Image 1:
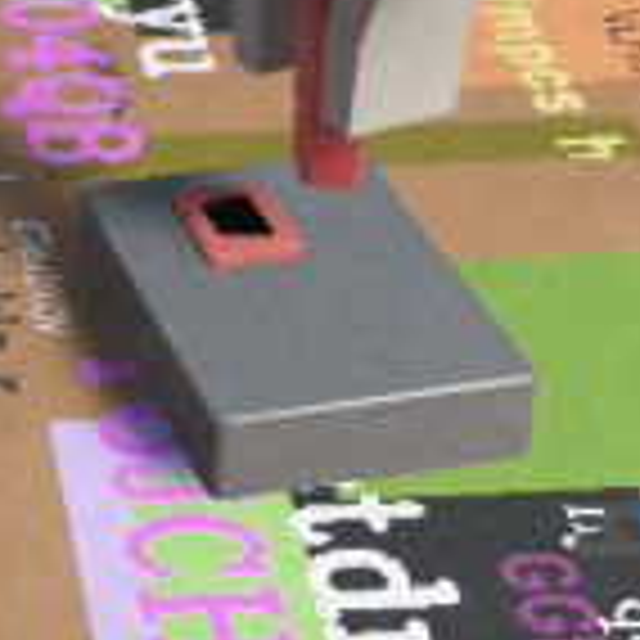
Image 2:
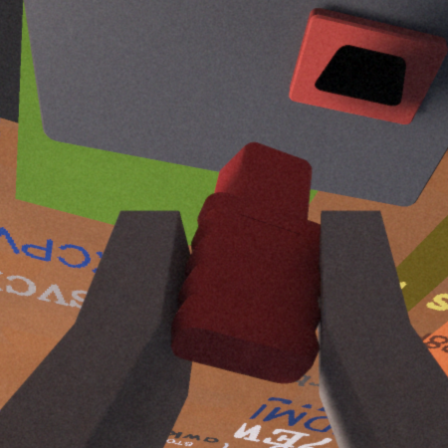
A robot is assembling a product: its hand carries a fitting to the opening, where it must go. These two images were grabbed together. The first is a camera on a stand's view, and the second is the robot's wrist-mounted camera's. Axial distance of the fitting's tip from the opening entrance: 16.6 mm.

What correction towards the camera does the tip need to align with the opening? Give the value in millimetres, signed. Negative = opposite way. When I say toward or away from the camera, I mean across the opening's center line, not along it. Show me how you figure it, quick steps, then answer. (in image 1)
Image 1: tip at (323, 167), opening at (235, 217)
Image 2: tip at (271, 169), opening at (365, 75)
Let g be the gap along the axis, d the offset away from image 1's camera, and s the offset to the right in image 1
s ≈ 15.4 mm
In image 1 it looks 9.9 mm out along the axis: 0.86 g + 0.5 d - 0.01 s = 9.9
In image 2 it looks -16.9 mm across the axis (right is positive): 0.73 d - 0.68 s = -16.9
Solving: g = 16.8 mm, d = -8.8 mm
Answer: -8.8
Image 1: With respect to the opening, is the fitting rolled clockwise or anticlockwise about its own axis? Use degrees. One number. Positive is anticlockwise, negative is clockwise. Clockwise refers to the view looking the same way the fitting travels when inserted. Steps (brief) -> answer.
Across its tip, its midline runs from (296, 168) to (349, 166)
Matched to the opening, that would run from (298, 170) to (348, 164)
So it's rolled about 9° clockwise
Answer: -9
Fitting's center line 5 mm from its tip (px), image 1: (325, 143)
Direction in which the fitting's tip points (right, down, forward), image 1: [0.02, 0.87, 0.49]
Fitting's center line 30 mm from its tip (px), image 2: (246, 323)
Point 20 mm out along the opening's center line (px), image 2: (370, 153)
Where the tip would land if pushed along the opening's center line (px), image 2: (277, 107)
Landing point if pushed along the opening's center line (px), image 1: (318, 246)
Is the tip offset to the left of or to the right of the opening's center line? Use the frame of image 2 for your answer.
Left
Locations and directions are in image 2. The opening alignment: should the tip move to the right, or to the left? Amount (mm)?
Right, 16.0 mm
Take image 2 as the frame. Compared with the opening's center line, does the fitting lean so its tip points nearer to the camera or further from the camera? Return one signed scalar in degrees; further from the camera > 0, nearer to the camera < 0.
1
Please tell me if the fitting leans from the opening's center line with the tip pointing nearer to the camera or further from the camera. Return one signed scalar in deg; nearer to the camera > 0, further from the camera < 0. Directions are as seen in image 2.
-1
